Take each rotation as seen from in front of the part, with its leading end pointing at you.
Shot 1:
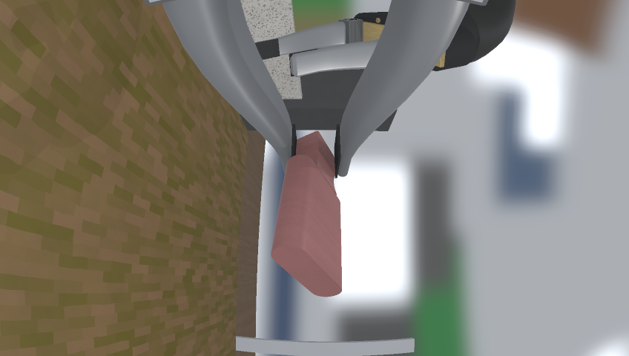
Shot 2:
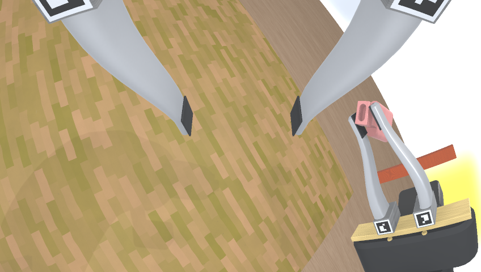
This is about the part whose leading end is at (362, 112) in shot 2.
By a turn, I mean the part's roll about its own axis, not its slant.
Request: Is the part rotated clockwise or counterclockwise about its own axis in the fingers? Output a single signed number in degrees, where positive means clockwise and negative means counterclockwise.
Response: 28
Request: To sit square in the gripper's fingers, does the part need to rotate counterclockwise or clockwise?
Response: Counterclockwise
